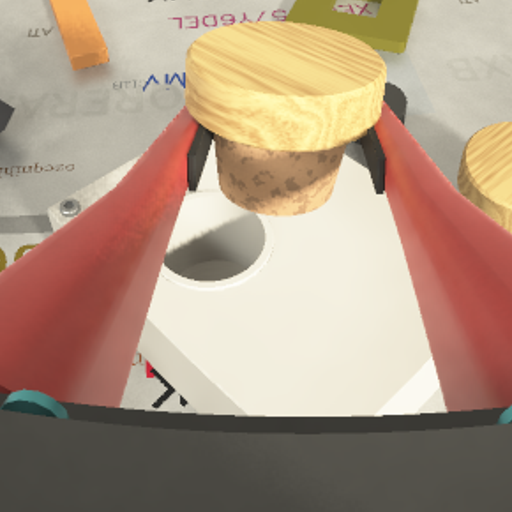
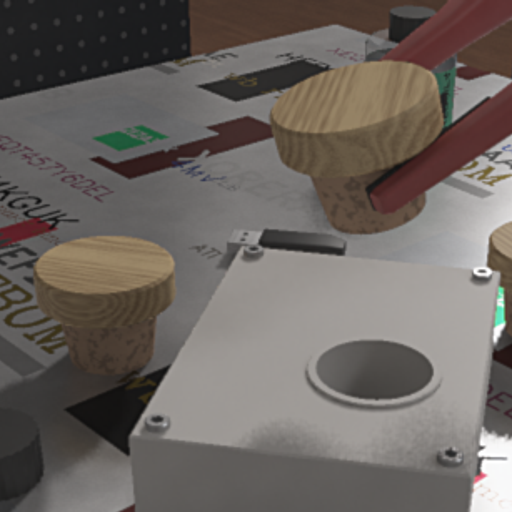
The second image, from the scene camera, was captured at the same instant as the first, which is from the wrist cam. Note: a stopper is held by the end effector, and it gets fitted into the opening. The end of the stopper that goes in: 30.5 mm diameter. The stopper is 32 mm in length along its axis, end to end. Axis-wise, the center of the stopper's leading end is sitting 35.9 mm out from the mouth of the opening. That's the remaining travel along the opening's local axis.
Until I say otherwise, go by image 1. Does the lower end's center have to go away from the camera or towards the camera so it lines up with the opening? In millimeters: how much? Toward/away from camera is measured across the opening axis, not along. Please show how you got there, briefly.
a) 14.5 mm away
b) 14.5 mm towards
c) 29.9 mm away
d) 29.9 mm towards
Image 1: lower end at (275, 183), opening at (209, 236)
Image 2: lower end at (376, 208), opening at (374, 368)
Let g be the gap along the axis, d the offset away from image 1's camera, and s the offset to the right in image 1
s ≈ 17.5 mm
In image 1 it looks 10.8 mm out along the axis: 0.64 g + 0.77 d - 0.05 s = 10.8
In image 2 it looks 42.4 mm out along the axis: 0.86 g - 0.35 d + 0.38 s = 42.4
Solving: g = 35.7 mm, d = -14.5 mm
So: a

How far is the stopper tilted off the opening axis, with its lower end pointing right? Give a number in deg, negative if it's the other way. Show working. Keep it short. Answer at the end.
Lower end at (275, 183)
30 mm back along its center line: (286, 64)
If it were straight, that would be at (275, 81)
The difference has a component of 13.4 px right
At about 4.79 px/mm, that's 13.4 / 4.79 = 2.8 mm
Its upper end leans asin(2.8 / 30) = 5° that way, so its lower end points left
So: -5

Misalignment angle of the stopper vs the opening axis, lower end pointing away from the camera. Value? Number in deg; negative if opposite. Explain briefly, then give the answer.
If it were straight, the stopper would be seen about 44° from end-on
It's seen about 57° from end-on
Its upper end leans 57 - 44 = 13° away from the camera, so its lower end points towards the camera
So: -13

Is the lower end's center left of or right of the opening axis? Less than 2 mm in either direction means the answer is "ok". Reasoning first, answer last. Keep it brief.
Lower end at (275, 183), opening at (209, 236)
Gap along the axis ≈ 35.9 mm
Pushed straight in, it lands at (276, 274)
Its miss has a component of 64.2 px right
Scale that way ≈ 3.67 px/mm
Offset = 64.2 / 3.67 = 17.5 mm
So: Right
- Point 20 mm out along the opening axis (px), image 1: (204, 188)
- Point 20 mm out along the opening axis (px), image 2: (377, 301)
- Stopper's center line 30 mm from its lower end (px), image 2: (353, 103)
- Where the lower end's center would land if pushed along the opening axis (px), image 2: (372, 327)
